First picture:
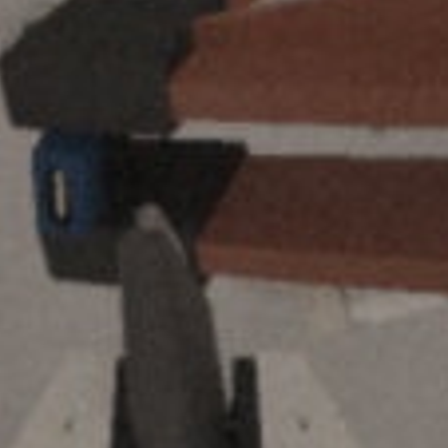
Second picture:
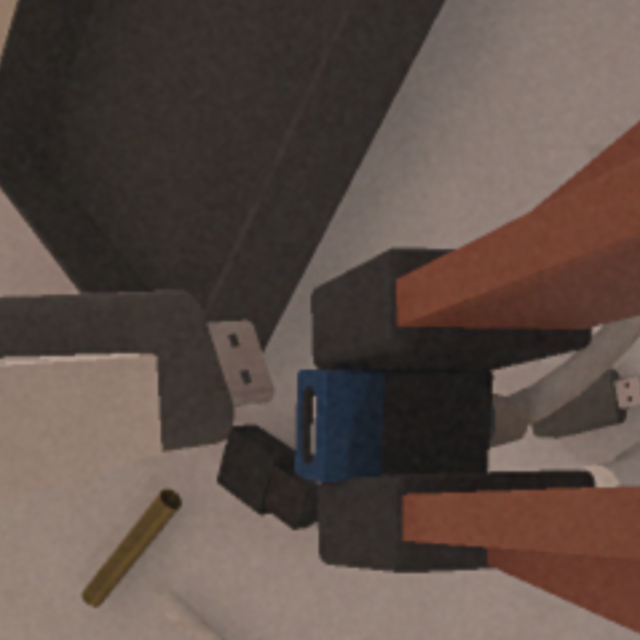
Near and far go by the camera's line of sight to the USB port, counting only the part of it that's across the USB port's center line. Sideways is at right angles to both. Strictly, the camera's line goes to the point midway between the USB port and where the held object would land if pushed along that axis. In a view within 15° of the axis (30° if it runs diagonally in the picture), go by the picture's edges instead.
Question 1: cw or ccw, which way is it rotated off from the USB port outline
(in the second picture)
ccw
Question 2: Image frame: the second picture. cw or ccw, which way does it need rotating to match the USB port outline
cw
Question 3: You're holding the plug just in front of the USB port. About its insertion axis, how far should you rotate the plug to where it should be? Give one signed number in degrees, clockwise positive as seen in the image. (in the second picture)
+24°
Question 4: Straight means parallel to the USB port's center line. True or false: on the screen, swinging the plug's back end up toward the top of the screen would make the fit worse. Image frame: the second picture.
False
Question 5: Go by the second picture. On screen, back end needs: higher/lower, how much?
Higher, 4°
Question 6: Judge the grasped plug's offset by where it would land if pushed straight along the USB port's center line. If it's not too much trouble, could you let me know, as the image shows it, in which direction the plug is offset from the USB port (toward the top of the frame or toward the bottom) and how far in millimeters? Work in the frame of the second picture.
Toward the top of the frame, 7 mm
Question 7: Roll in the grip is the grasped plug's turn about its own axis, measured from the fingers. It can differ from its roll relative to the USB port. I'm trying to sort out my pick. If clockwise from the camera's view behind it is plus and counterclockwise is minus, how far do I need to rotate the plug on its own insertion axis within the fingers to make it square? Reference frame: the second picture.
24°
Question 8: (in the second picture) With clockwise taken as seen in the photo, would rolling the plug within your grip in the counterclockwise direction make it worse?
Yes
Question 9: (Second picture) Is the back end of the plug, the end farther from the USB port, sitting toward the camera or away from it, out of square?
Toward the camera
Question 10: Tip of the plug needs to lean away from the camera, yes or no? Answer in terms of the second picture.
No
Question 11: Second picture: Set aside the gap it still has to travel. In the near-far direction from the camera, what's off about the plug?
It's too near the camera.
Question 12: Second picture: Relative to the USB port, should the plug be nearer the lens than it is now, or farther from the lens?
Farther
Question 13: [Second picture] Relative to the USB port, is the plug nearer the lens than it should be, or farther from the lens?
Nearer
